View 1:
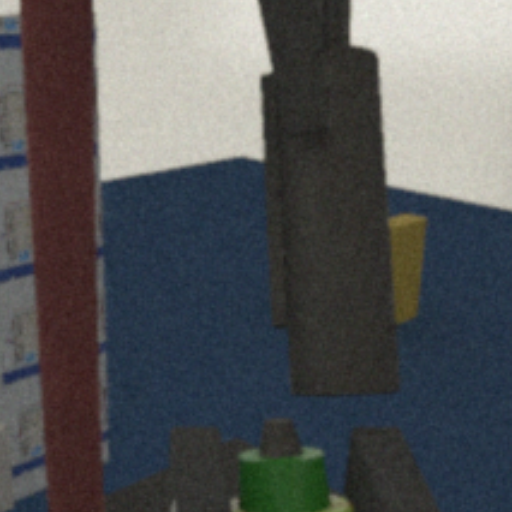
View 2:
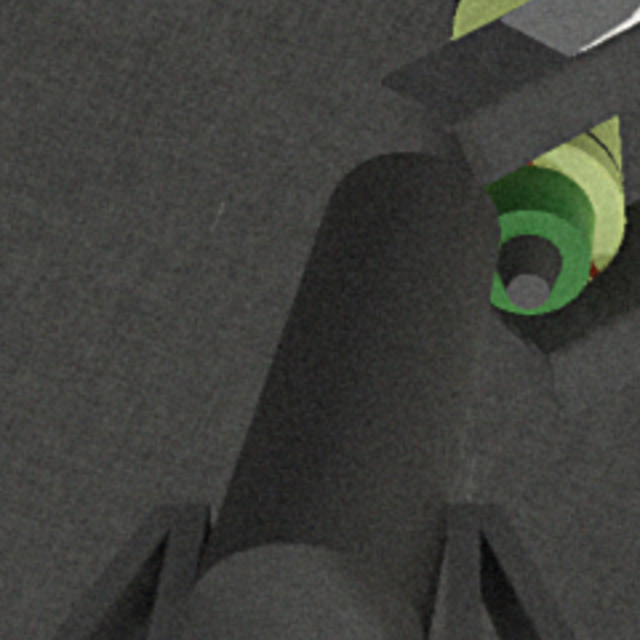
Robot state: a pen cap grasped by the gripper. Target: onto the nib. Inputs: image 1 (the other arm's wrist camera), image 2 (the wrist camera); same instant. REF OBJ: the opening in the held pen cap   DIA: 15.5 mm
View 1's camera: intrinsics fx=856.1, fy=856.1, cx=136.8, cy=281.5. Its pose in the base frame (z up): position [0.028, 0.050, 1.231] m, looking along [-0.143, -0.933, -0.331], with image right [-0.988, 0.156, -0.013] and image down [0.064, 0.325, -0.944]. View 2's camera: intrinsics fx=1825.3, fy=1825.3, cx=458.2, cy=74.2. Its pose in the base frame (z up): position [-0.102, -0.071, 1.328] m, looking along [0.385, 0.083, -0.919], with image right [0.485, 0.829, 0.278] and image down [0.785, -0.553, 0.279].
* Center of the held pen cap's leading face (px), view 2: (413, 228)
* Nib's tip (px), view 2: (528, 291)
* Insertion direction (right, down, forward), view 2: [0.04, -0.46, 0.89]
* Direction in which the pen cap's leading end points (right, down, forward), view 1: [0.03, 0.99, -0.10]
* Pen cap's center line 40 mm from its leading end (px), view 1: (331, 152)
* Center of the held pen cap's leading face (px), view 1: (345, 393)
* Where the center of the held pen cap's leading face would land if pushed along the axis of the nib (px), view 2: (414, 214)
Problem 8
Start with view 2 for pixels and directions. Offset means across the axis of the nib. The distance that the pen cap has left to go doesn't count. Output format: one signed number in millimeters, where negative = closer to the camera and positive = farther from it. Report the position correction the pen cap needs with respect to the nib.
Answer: 8.2
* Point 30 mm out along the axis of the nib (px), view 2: (524, 488)
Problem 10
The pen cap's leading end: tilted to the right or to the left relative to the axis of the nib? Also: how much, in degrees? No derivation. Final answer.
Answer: Right, 4.3°
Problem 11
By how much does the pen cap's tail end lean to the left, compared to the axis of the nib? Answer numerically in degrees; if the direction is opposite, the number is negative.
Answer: 4.3
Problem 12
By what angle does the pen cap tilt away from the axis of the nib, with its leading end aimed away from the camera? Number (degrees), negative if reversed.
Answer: 0.2
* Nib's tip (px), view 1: (278, 420)
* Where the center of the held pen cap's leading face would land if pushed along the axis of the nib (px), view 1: (346, 408)
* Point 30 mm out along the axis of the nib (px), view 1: (263, 226)
